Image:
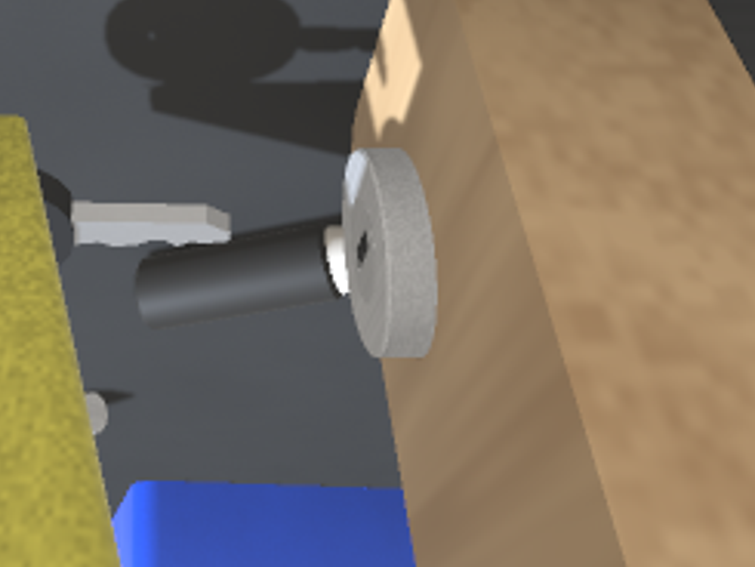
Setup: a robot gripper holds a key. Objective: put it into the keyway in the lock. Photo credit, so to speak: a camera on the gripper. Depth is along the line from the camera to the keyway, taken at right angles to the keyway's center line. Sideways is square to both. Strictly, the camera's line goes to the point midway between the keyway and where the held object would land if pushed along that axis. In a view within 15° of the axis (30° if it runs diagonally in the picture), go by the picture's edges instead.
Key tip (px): (228, 227)
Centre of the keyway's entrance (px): (362, 248)
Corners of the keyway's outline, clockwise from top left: (365, 227), (368, 248), (360, 269), (356, 249)
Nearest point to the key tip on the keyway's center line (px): (226, 248)
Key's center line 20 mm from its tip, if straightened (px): (61, 227)
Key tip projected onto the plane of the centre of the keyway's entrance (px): (370, 227)
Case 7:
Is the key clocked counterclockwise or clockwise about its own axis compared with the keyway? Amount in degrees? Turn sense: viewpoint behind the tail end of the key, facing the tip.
Counterclockwise, 3°
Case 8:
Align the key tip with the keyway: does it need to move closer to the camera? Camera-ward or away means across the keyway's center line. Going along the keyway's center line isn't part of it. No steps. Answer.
No
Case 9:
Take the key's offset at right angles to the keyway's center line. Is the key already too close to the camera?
Yes
